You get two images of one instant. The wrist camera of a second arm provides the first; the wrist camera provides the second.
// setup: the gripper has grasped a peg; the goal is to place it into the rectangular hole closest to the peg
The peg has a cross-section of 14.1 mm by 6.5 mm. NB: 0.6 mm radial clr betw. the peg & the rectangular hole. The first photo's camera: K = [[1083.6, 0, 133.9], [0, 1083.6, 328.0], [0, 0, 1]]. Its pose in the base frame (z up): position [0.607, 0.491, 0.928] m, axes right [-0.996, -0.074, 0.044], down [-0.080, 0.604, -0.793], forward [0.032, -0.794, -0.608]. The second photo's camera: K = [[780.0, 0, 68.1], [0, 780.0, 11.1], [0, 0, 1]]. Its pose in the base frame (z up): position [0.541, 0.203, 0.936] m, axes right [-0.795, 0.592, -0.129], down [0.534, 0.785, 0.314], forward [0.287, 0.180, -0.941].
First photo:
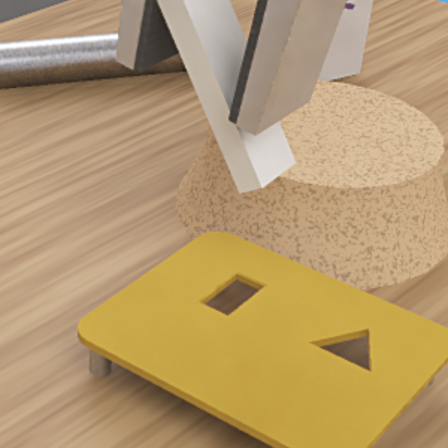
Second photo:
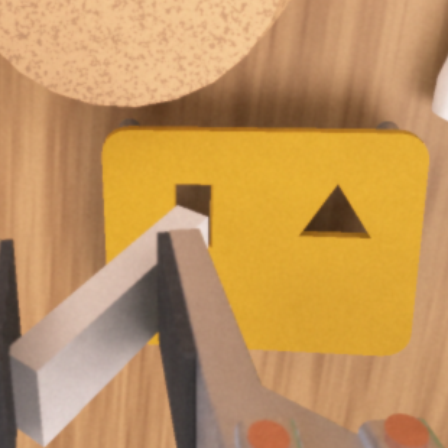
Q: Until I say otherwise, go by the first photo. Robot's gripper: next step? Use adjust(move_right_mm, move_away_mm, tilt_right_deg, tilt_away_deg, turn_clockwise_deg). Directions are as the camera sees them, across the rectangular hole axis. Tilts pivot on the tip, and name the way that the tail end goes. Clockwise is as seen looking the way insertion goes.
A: adjust(-4.6, -9.4, 29, -16, 0)
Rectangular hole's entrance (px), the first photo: (232, 292)
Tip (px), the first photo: (268, 178)
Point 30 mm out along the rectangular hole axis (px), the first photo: (246, 178)
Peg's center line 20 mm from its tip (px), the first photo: (233, 94)
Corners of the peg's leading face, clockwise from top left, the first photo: (239, 193), (273, 168), (295, 162), (262, 188)
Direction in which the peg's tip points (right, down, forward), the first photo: [0.41, 0.87, 0.27]
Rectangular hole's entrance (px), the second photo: (193, 215)
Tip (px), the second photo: (192, 243)
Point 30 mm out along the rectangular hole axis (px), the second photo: (196, 306)
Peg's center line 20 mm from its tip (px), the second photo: (129, 302)
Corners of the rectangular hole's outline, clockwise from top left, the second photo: (175, 185), (211, 185), (210, 245), (175, 244)
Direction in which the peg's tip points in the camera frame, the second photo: [0.65, -0.29, 0.70]
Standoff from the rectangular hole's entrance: 25.5 mm
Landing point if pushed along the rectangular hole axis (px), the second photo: (190, 174)
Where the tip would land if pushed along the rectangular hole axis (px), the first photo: (255, 272)
